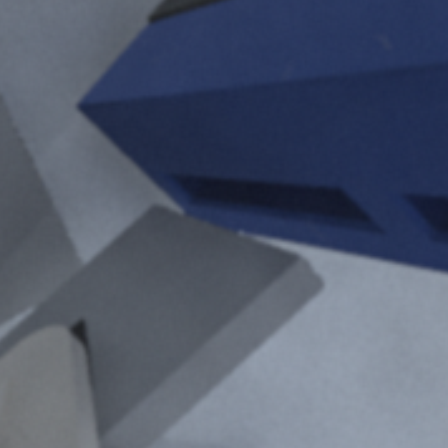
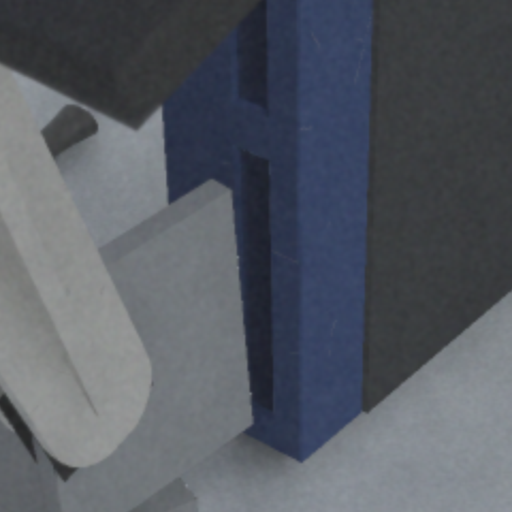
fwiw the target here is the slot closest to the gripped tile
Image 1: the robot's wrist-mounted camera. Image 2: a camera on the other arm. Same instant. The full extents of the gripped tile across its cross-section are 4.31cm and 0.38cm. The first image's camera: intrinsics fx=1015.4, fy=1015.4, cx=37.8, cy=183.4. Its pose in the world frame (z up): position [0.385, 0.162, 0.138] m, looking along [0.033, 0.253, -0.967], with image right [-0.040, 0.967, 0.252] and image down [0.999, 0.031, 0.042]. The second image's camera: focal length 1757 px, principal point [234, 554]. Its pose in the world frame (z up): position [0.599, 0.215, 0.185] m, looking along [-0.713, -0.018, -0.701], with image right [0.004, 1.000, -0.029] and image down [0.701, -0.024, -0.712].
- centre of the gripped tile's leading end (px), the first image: [225, 236]
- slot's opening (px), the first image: [250, 197]
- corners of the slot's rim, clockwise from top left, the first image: [162, 176], [342, 192], [378, 229], [188, 201]
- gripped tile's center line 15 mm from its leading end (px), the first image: [126, 325]
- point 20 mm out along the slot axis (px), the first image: [138, 333]
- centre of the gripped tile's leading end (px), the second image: [234, 307]
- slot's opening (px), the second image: [254, 290]
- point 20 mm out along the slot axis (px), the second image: [163, 357]
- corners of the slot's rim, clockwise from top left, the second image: [236, 150], [265, 162], [270, 414], [245, 401]
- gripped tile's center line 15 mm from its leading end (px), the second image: [156, 359]
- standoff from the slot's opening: 5.3 mm
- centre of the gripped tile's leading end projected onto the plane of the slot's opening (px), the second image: [257, 290]
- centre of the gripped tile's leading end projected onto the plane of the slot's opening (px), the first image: [255, 201]
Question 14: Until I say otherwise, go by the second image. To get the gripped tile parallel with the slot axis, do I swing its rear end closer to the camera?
yes
